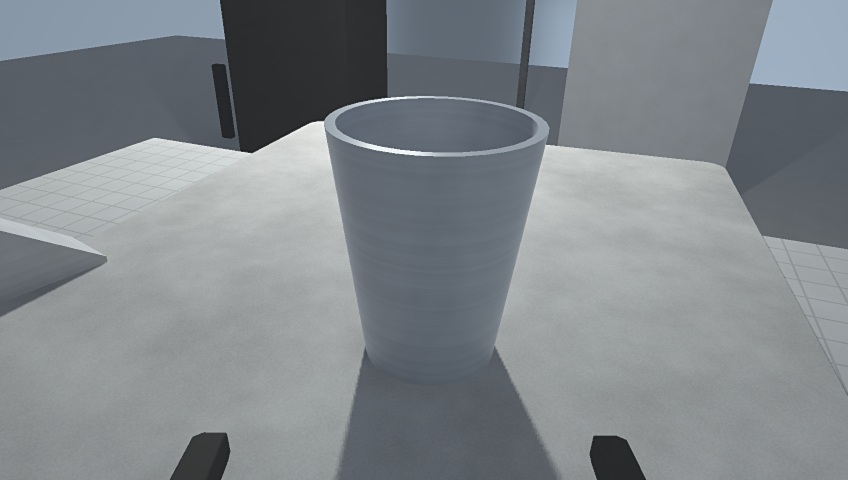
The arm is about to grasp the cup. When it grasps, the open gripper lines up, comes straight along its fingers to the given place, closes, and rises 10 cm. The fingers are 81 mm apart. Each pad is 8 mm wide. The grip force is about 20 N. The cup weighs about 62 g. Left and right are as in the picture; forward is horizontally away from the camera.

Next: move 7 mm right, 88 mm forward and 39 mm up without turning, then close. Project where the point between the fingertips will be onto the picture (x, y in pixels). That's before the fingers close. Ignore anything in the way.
(439, 153)

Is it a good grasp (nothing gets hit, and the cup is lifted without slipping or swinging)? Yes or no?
Yes
